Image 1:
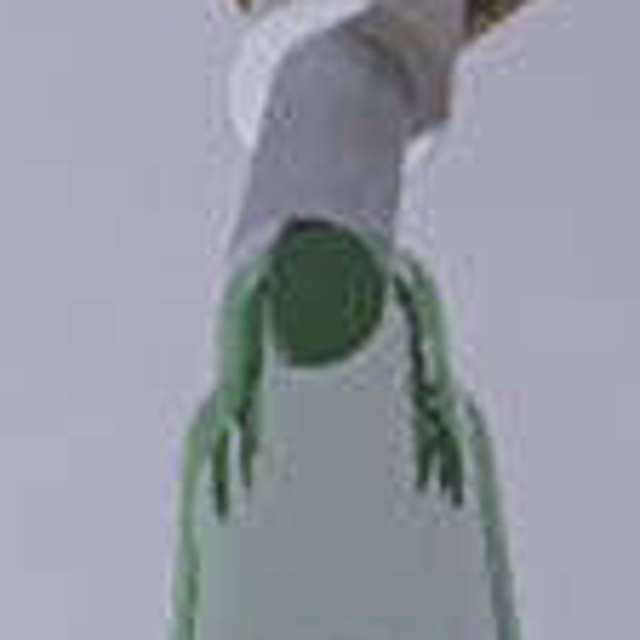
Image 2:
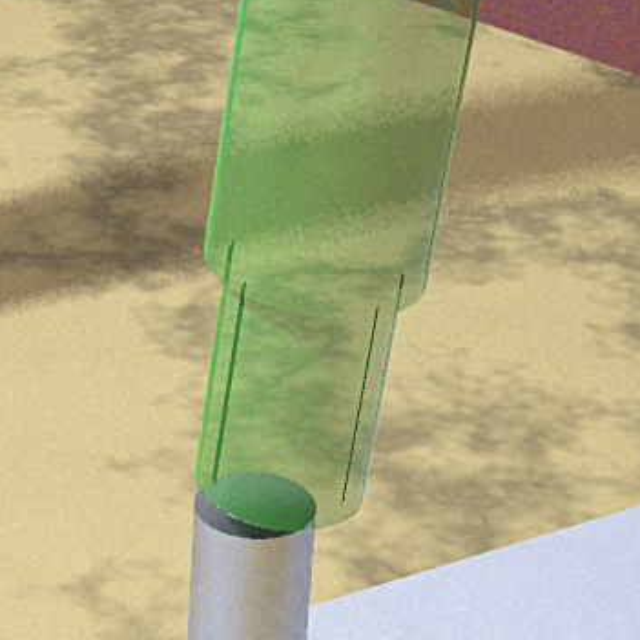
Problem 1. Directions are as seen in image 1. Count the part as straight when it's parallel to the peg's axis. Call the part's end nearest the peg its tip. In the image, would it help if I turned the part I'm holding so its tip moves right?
Yes

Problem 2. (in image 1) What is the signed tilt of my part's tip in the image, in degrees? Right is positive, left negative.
-5°

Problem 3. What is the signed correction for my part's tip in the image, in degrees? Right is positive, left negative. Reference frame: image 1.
5°

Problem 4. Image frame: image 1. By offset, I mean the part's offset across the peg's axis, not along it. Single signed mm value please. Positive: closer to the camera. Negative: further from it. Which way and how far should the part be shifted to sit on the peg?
1

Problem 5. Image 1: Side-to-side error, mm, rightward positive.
2 mm

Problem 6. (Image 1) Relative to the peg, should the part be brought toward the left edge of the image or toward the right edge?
It should be brought toward the left edge.
